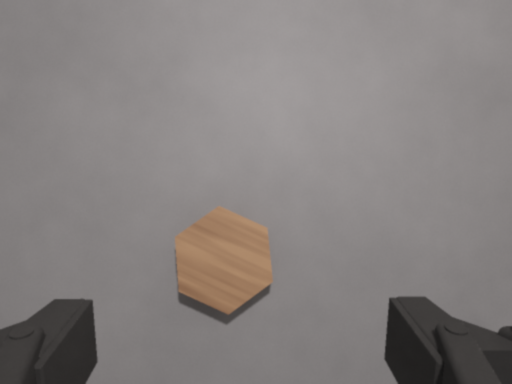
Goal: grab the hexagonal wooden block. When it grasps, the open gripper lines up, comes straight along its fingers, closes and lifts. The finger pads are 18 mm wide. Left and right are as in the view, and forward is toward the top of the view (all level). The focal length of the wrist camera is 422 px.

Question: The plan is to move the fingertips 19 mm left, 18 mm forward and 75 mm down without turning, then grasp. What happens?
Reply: The fingers miss it, and close on air.

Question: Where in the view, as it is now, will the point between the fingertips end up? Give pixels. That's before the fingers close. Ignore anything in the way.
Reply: [200, 255]

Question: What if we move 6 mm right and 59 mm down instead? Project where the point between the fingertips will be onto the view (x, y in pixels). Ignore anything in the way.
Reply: [257, 301]

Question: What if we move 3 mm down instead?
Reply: [242, 327]

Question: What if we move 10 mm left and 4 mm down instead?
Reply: [205, 327]

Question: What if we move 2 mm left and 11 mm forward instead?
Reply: [236, 285]

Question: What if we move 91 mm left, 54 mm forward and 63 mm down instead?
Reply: [26, 170]

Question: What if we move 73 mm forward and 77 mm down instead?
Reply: [243, 137]

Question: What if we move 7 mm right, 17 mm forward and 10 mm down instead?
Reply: [267, 261]
